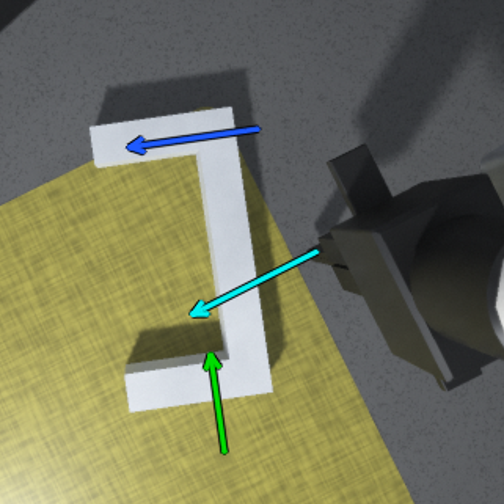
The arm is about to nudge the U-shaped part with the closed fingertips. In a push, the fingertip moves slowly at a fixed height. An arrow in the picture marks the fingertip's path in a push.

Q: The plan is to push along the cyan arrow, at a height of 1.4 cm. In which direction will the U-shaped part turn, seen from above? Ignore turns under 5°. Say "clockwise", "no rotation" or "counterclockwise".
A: clockwise

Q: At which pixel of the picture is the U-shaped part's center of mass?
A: (201, 254)

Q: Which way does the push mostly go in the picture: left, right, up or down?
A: left

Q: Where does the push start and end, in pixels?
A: From (316, 251) to (193, 313)
